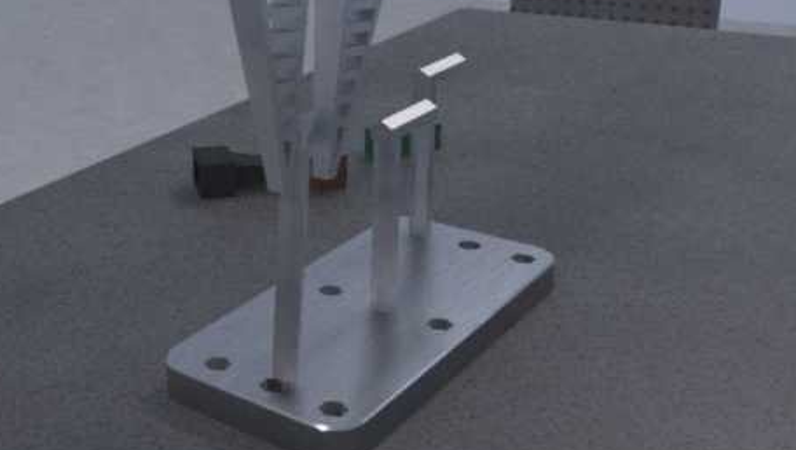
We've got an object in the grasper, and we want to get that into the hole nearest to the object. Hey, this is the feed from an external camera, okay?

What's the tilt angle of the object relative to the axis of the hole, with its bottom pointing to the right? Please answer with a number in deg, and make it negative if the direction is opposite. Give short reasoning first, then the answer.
Bottom at (285, 377)
50 mm back along its center line: (292, 222)
If it were straight, that would be at (284, 228)
The difference has a component of 8.3 px to the right
At about 3.4 px/mm, that's 8.3 / 3.4 = 2.4 mm
Its upper end leans asin(2.4 / 50) = 3° that way, so its bottom points to the left
Answer: -3

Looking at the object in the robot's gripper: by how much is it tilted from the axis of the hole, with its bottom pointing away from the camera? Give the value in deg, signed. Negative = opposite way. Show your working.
Bottom at (285, 377)
50 mm back along its center line: (292, 222)
If it were straight, that would be at (284, 228)
The difference has a component of 6.9 px further from the camera
At about 1.3 px/mm, that's 6.9 / 1.3 = 5.3 mm
Its upper end leans asin(5.3 / 50) = 6° that way, so its bottom points nearer to the camera
Answer: -6

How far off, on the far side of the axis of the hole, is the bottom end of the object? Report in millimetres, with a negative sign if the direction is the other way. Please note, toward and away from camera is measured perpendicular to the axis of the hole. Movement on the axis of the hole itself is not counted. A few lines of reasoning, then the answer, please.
Bottom at (285, 377), hole at (273, 385)
Gap along the axis ≈ 2.4 mm
Pushed straight in, it lands at (285, 384)
Its miss has a component of 1.0 px further from the camera
Scale that way ≈ 1.69 px/mm
Offset = 1.0 / 1.69 = 0.6 mm
Answer: 0.6

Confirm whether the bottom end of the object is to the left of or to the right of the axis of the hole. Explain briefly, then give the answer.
Bottom at (285, 377), hole at (273, 385)
Gap along the axis ≈ 2.4 mm
Pushed straight in, it lands at (285, 384)
Its miss has a component of 12.1 px to the right
Scale that way ≈ 3.25 px/mm
Offset = 12.1 / 3.25 = 3.7 mm
Answer: right

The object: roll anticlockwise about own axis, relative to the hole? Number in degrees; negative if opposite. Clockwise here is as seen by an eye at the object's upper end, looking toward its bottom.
22

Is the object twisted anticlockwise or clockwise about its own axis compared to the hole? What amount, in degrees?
22° anticlockwise

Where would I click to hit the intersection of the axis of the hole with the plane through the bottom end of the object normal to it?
(273, 378)
